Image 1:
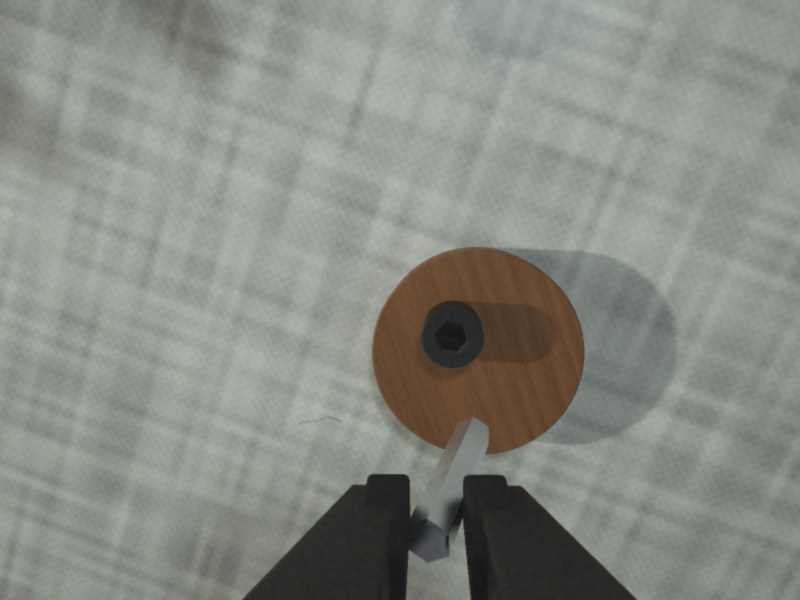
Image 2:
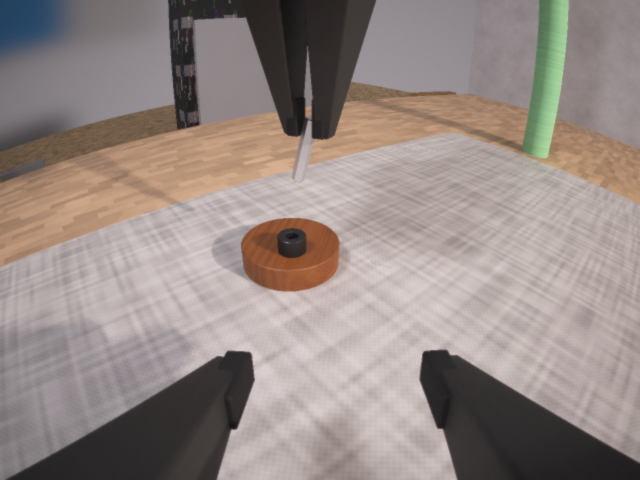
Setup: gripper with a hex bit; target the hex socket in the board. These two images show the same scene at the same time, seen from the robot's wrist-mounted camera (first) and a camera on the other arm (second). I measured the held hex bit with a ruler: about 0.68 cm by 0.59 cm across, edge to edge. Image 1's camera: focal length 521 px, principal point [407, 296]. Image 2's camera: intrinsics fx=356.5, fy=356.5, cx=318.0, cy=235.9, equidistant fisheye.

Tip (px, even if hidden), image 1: [473, 432]
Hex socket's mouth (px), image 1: [452, 338]
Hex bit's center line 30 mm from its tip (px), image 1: [432, 528]
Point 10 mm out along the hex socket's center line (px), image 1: [452, 348]
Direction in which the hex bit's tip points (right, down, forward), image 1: [0.30, -0.20, 0.93]
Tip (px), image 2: [297, 179]
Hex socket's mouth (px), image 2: [291, 235]
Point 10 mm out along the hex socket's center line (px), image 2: [291, 217]
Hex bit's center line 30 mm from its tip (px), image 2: [310, 124]
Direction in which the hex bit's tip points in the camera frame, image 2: [-0.23, 0.79, 0.57]
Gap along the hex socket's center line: 25 mm
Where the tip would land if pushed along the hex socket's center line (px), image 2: [298, 222]
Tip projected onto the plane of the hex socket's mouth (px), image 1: [469, 388]
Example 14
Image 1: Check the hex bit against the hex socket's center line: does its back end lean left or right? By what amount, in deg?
Left, 13°
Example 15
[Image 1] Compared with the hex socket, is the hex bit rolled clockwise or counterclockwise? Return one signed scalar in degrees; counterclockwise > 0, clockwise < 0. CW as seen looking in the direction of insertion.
-18
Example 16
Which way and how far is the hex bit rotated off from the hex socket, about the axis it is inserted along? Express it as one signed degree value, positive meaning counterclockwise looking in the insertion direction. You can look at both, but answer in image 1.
-18°
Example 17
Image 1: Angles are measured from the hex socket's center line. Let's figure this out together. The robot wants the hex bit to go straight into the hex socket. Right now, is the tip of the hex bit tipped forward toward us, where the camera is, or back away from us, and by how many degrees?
Forward toward us, 2 degrees.
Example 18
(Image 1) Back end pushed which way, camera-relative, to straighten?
Toward the camera.
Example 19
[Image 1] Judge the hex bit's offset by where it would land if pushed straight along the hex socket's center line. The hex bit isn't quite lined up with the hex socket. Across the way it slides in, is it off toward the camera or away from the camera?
away
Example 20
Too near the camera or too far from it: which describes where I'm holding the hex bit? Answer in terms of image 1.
Too far from it.
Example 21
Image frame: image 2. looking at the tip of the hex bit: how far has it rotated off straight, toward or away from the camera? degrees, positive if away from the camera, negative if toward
+5°
